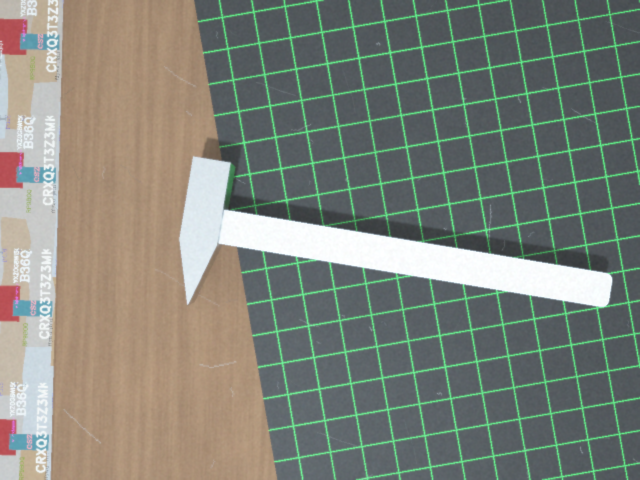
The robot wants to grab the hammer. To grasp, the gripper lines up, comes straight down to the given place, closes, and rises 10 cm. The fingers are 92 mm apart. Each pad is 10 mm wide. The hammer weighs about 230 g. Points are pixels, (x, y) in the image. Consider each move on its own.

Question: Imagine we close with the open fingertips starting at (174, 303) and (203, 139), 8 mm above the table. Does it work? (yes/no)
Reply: no

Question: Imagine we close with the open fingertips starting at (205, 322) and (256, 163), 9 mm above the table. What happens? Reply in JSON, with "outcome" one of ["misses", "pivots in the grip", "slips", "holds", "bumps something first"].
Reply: {"outcome": "holds"}

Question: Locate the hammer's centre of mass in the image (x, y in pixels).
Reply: (237, 224)
